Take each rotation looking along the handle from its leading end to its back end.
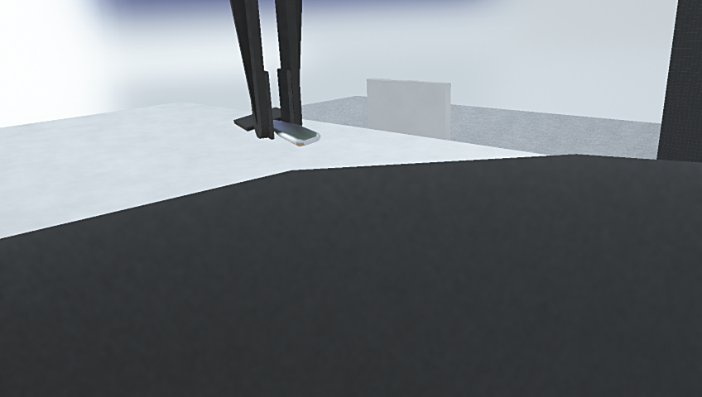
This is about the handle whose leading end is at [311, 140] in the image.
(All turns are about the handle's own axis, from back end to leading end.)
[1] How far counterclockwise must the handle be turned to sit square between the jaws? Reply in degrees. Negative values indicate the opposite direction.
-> -11

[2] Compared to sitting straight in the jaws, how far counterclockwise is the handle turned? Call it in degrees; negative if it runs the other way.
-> 11
